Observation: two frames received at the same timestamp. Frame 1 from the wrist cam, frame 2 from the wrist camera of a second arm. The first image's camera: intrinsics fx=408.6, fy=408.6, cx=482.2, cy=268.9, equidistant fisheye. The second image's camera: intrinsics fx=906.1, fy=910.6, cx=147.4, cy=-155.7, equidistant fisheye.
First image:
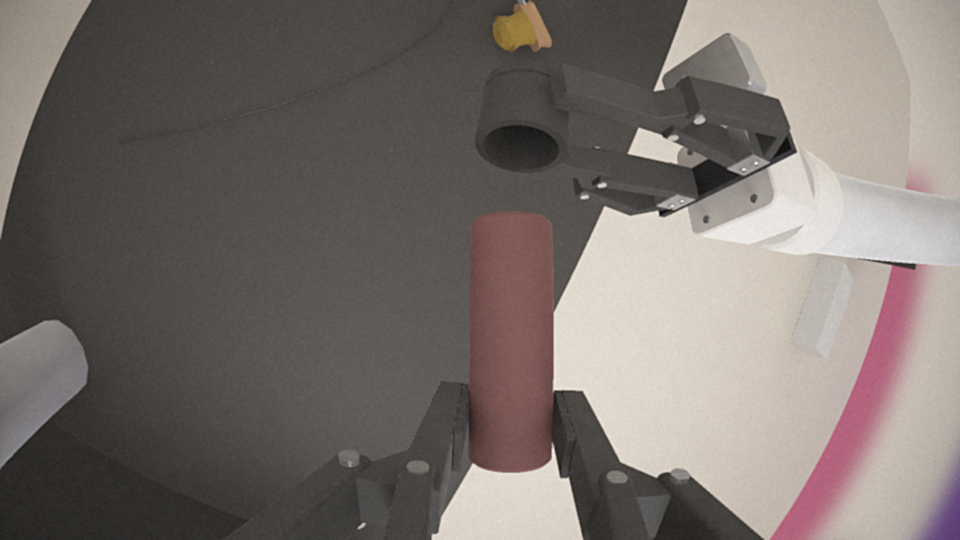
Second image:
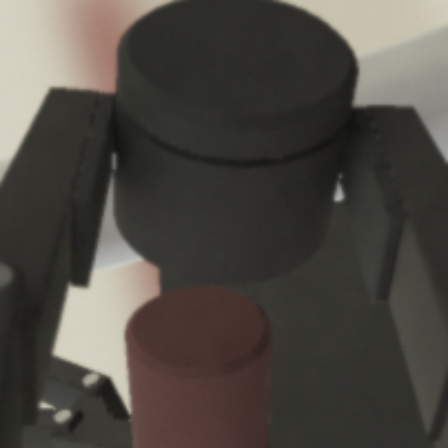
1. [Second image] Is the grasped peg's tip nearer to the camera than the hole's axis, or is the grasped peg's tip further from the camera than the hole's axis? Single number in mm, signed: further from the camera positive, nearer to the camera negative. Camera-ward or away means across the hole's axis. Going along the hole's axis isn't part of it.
1.2
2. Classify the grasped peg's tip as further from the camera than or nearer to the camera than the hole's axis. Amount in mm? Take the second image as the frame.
further, 1.2 mm
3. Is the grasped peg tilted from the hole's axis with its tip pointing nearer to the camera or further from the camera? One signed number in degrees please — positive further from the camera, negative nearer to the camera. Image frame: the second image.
9.5
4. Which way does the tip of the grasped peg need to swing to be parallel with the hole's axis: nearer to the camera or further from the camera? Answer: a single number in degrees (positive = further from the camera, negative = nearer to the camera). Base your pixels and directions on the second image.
-9.5
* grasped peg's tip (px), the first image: [511, 221]
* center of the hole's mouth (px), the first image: [521, 148]
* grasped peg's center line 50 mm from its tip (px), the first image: [511, 376]
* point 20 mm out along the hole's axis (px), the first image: [516, 195]
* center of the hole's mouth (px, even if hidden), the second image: [221, 208]
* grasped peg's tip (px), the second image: [197, 324]
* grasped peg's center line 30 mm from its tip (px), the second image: [200, 434]
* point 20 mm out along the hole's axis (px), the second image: [211, 291]
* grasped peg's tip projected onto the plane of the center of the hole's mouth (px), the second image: [211, 202]
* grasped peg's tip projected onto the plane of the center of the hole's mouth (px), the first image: [519, 145]
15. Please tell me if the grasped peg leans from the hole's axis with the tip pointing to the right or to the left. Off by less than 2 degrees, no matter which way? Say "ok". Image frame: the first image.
left
